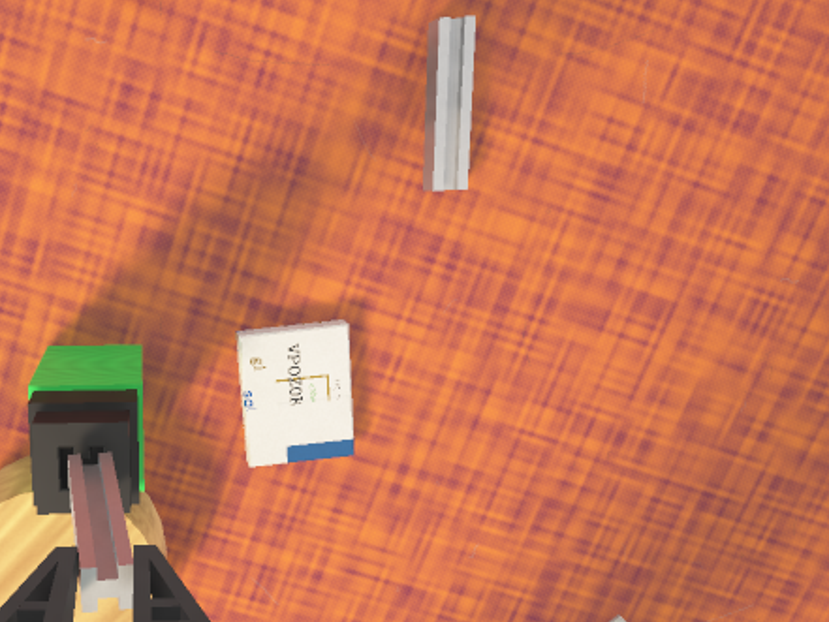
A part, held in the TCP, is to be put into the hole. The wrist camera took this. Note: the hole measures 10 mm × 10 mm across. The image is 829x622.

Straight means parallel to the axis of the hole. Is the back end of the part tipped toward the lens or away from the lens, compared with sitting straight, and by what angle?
Away from the lens, 8°
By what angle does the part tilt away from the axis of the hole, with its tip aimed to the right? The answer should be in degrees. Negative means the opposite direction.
-8
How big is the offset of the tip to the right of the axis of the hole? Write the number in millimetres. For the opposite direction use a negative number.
2
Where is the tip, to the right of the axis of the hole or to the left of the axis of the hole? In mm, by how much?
Right, 2 mm
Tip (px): [90, 472]
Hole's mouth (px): [82, 469]
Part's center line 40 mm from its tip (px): [105, 574]
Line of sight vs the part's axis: 29°
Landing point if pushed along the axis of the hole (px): [90, 469]
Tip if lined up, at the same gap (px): [81, 472]
